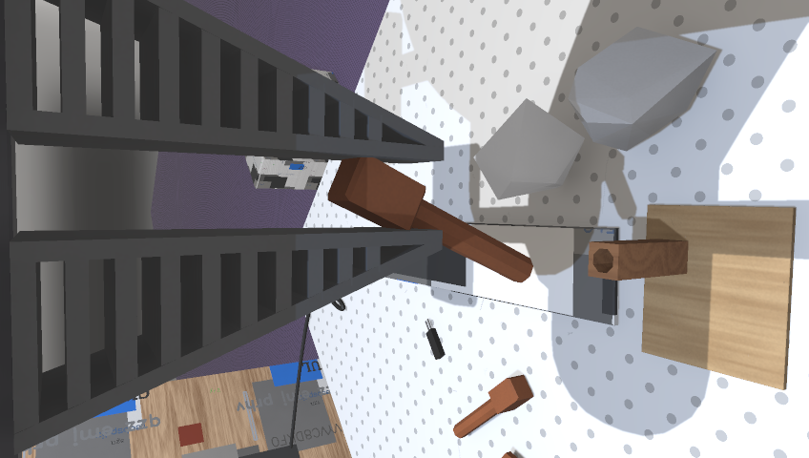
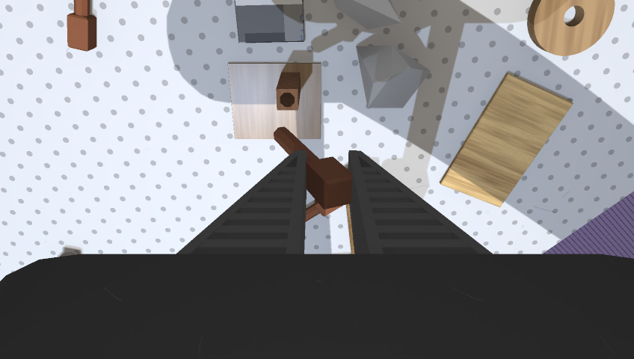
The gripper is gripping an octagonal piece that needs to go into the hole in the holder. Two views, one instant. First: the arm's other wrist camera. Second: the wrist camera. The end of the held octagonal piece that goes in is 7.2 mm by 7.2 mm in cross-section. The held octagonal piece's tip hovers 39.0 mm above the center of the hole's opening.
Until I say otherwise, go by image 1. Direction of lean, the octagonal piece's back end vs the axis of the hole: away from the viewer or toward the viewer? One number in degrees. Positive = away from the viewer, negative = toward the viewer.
-4
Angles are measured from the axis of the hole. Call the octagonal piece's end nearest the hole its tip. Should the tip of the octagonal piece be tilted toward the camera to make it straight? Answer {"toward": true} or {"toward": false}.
{"toward": true}
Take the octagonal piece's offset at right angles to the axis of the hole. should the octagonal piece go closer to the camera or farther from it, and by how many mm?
farther from the camera, 4.2 mm
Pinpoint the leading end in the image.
[522, 269]
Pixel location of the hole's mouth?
[602, 260]
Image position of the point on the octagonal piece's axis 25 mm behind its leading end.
[455, 235]
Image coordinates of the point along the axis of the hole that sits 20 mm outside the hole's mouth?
[558, 263]
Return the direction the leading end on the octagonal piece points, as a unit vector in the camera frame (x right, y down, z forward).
[0.77, 0.39, 0.51]
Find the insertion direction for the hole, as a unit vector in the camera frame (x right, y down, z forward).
[0.85, -0.02, 0.53]
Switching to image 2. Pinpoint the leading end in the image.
[281, 134]
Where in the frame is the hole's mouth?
[287, 99]
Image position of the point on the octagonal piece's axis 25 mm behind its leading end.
[302, 155]
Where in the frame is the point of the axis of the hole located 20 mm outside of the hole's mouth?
[284, 111]
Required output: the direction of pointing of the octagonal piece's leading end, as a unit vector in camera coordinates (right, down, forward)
[-0.40, -0.42, 0.81]
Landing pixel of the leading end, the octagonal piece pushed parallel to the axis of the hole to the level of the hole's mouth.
[286, 107]
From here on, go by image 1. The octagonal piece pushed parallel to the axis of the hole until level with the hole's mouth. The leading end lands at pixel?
[614, 263]
